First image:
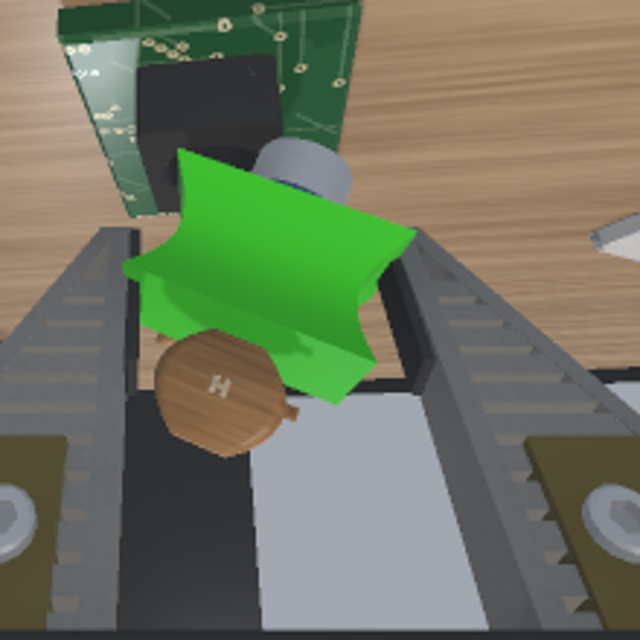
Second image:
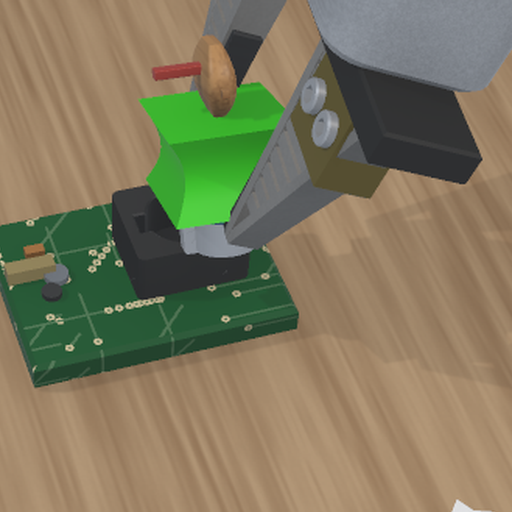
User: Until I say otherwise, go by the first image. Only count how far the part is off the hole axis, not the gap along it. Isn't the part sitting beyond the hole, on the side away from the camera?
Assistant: No
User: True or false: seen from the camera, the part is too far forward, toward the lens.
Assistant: True
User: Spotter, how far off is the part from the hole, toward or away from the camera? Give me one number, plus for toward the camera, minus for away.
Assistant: +4.3 mm
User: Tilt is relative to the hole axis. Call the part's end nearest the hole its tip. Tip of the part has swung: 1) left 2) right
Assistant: 2
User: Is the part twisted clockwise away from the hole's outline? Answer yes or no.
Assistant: Yes
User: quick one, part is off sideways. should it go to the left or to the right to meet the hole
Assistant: to the left
